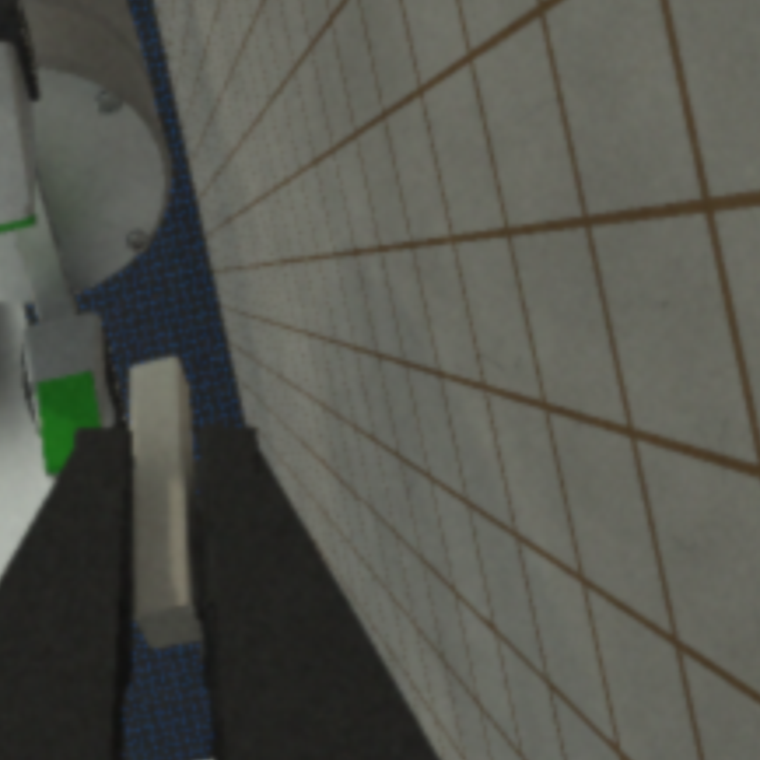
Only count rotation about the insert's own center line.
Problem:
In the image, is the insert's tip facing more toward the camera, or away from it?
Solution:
Away
